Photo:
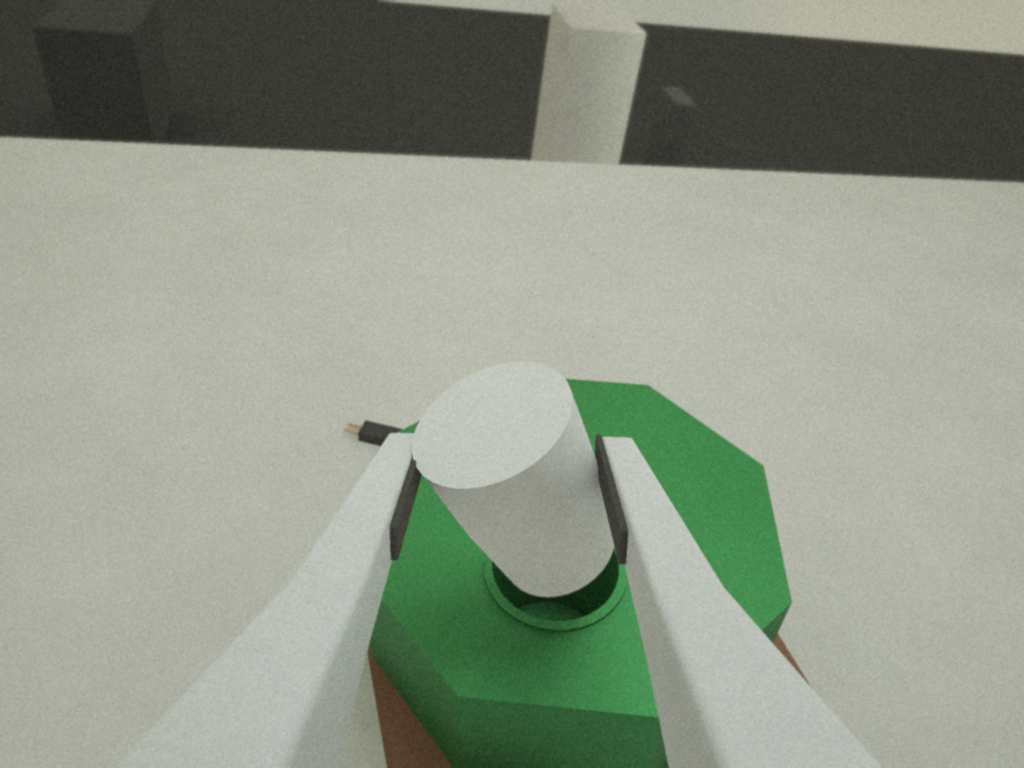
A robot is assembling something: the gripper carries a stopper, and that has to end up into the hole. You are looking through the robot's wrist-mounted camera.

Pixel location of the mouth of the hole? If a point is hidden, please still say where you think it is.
(555, 564)
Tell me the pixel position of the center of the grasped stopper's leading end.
(558, 545)
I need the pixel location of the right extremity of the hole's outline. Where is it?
(619, 571)
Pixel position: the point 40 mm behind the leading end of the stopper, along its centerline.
(495, 429)
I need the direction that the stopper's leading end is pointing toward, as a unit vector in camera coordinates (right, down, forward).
[0.35, 0.71, 0.61]
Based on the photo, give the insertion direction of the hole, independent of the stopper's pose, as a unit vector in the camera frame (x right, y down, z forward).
[-0.01, 0.75, 0.66]
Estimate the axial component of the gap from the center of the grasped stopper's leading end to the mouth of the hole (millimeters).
19.6 mm
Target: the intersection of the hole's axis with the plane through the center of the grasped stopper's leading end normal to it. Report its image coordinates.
(559, 516)
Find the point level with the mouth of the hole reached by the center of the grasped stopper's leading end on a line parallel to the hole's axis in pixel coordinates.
(554, 593)
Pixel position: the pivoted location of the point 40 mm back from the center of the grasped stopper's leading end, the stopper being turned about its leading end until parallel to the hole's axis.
(569, 421)
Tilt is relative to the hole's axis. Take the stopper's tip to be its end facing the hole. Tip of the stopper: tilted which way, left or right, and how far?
21° to the right
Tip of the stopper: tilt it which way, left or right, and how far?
21° to the left
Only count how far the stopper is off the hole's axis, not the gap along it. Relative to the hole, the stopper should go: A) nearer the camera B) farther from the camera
B
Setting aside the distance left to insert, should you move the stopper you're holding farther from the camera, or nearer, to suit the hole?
Farther
